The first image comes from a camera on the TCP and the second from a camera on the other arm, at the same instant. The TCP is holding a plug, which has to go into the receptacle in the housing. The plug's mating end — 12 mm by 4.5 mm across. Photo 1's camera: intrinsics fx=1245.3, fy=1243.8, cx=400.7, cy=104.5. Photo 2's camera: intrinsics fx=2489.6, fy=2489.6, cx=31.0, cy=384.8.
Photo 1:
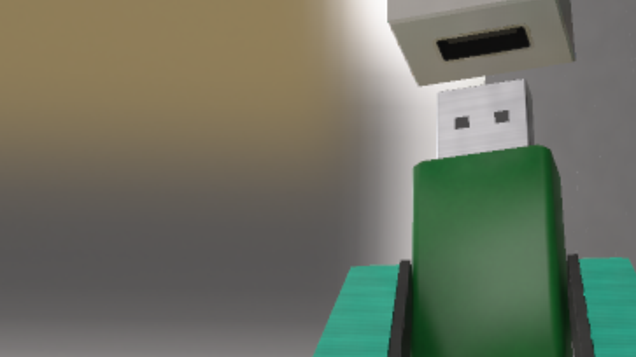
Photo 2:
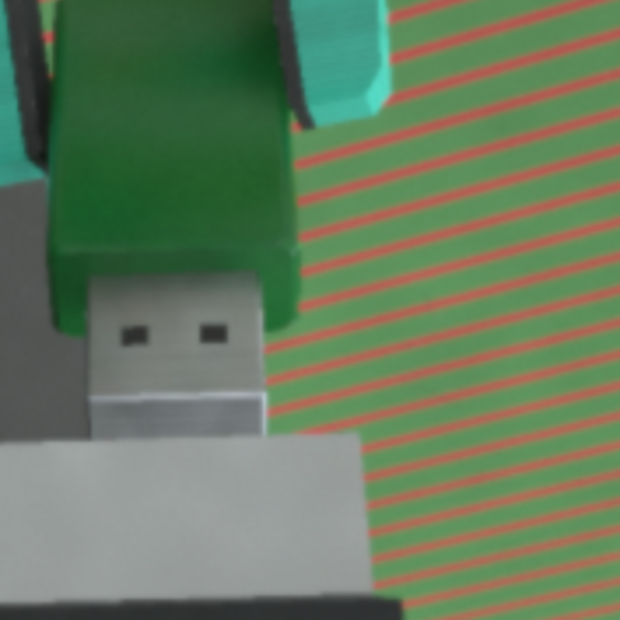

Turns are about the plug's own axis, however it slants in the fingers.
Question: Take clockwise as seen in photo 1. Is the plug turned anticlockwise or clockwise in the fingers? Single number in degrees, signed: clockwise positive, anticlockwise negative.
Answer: -11
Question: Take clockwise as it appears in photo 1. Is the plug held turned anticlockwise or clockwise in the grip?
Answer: anticlockwise
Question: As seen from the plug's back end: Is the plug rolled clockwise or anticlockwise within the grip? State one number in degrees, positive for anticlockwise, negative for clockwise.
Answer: +11
